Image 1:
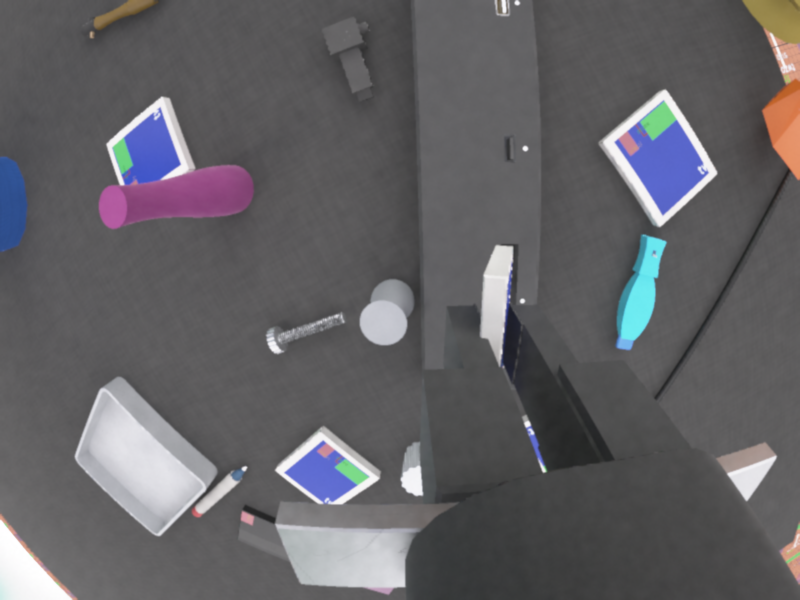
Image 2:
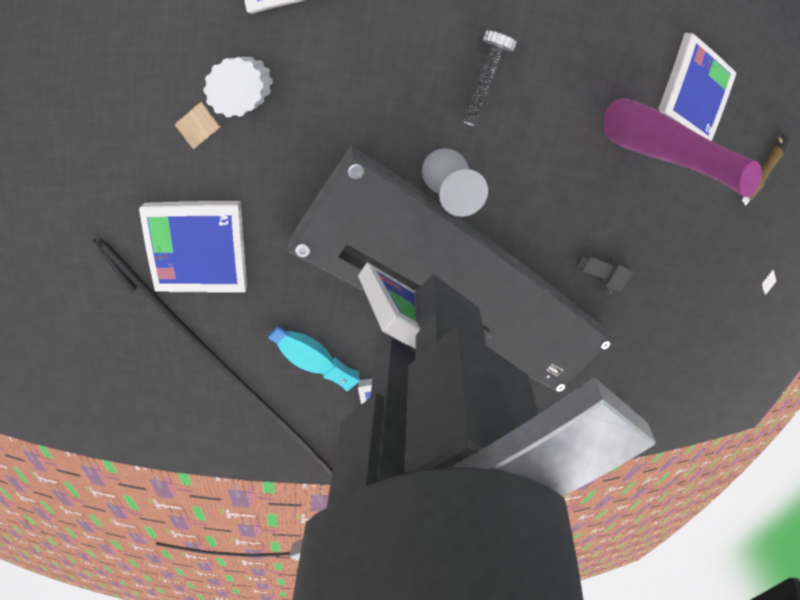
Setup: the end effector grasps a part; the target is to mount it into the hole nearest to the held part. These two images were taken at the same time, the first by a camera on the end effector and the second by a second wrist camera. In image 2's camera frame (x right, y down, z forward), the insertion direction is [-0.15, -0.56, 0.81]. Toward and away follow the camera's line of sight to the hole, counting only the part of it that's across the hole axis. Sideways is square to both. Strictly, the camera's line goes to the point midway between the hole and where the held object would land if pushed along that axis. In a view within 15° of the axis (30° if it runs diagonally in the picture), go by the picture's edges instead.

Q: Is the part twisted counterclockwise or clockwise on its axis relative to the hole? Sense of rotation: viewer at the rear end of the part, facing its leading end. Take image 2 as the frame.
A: clockwise
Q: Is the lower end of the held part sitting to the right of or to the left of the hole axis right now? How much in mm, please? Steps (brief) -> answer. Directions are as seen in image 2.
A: Leading end at (410, 297), hole at (388, 276)
Gap along the axis ≈ 23.8 mm
Pushed straight in, it lands at (402, 269)
Its miss has a component of 15.5 px right
Scale that way ≈ 2.06 px/mm
Offset = 15.5 / 2.06 = 7.5 mm
Answer: right, 7.5 mm
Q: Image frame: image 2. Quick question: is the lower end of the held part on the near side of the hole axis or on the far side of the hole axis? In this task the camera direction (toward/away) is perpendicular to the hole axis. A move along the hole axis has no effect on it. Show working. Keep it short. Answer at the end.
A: Image 2: leading end at (410, 297), hole at (388, 276)
Image 1: leading end at (500, 309), hole at (507, 300)
Let g be the gap along the axis, d the offset away from image 2's camera, and s the offset to the right in image 2
s ≈ 7.6 mm
In image 2 it looks 11.2 mm out along the axis: 0.53 g + 0.85 d - 0.03 s = 11.2
In image 1 it looks -4.1 mm across the axis (right is positive): 0.92 d - 0.39 s = -4.1
Solving: g = 23.5 mm, d = -1.2 mm
Answer: near side
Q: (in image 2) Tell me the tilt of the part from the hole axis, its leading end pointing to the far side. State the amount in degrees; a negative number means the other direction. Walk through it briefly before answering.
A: If it were straight, the part would be seen about 36° from end-on
It's seen about 29° from end-on
Its rear end leans 36 - 29 = 7° to the near side, so its leading end points to the far side
Answer: 7
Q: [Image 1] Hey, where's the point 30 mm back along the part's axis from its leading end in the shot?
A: (494, 337)
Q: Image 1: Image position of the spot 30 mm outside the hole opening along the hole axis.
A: (518, 323)
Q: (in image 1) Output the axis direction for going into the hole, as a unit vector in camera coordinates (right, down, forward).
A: [0.11, -0.30, 0.95]
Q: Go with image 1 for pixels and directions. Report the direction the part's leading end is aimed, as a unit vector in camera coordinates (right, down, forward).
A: [0.30, -0.30, 0.91]
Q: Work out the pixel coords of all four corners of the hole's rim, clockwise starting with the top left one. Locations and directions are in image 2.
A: (346, 244), (434, 293), (425, 304), (337, 257)
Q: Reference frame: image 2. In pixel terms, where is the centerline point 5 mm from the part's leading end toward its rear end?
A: (414, 302)
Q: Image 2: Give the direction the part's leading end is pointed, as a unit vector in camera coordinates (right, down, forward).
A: [-0.25, -0.42, 0.87]
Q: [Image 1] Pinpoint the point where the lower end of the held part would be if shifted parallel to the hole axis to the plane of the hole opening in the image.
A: (494, 292)
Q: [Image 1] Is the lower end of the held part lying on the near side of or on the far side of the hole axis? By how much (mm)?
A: near side, 6.3 mm
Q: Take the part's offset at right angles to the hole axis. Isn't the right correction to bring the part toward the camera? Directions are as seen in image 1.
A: No
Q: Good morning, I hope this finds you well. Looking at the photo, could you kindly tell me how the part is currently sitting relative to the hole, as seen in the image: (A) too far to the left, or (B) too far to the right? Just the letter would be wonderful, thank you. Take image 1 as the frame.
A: A
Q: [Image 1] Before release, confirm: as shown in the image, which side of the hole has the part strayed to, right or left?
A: Left
